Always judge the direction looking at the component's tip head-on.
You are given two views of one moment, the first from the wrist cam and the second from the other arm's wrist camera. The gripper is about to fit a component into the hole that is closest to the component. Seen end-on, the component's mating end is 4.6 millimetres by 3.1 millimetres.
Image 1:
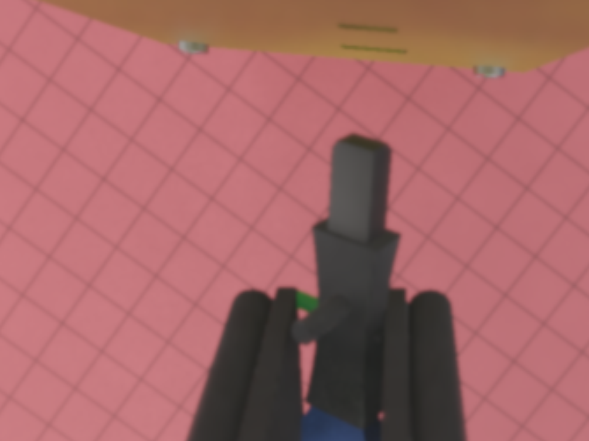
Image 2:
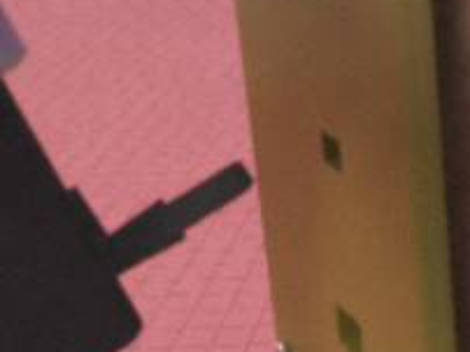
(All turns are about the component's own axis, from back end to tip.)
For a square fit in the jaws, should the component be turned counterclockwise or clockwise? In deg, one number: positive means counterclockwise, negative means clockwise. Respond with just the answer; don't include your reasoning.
+31.7

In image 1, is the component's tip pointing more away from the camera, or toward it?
Toward

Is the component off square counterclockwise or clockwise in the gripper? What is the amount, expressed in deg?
Clockwise, 31.7 deg
